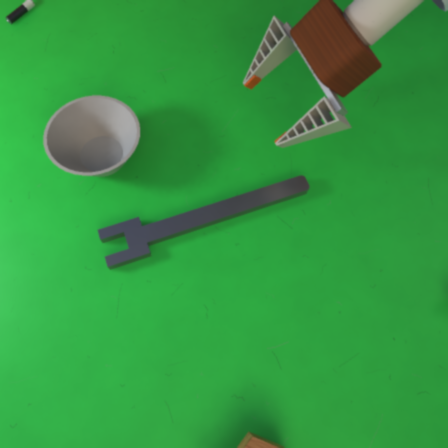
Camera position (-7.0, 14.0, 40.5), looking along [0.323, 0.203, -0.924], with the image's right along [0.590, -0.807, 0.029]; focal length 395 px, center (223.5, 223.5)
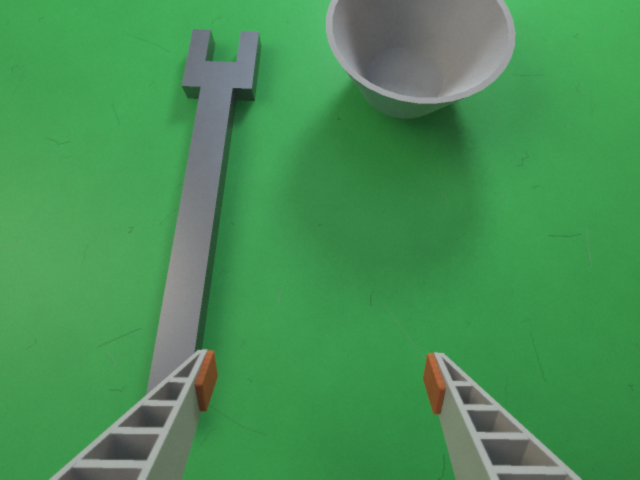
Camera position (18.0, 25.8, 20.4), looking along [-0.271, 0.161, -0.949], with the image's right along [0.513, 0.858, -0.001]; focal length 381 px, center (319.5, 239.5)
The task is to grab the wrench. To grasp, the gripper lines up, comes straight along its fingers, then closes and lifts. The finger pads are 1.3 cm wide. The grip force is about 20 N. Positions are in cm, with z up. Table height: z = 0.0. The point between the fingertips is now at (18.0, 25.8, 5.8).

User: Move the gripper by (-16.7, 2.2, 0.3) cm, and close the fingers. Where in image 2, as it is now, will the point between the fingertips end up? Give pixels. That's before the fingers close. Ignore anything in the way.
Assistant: (182, 30)

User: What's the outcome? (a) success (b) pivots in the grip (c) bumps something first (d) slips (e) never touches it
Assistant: e
